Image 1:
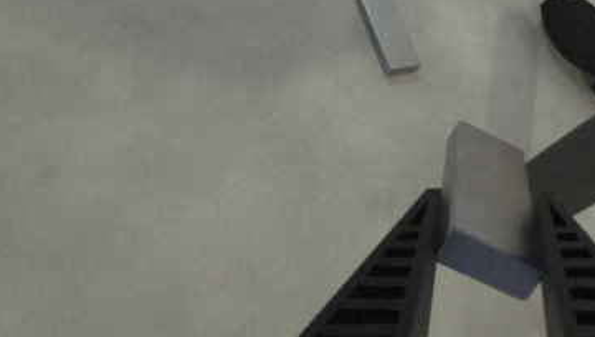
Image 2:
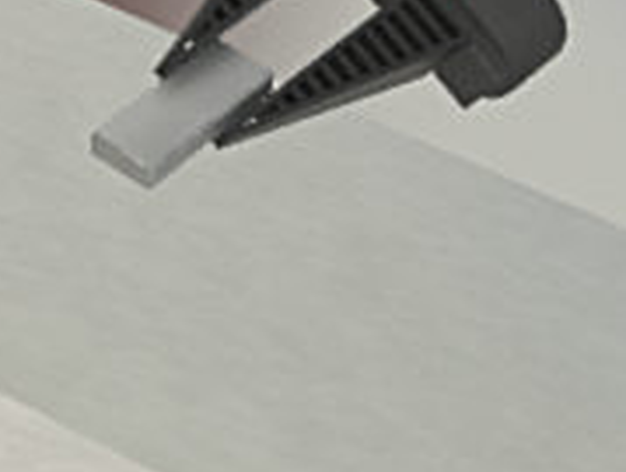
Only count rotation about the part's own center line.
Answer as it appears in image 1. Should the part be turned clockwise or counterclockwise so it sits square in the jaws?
counterclockwise
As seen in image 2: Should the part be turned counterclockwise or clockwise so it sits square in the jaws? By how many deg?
clockwise, 28°
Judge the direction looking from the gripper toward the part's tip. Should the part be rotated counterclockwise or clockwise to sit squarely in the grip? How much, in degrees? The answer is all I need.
counterclockwise, 28°
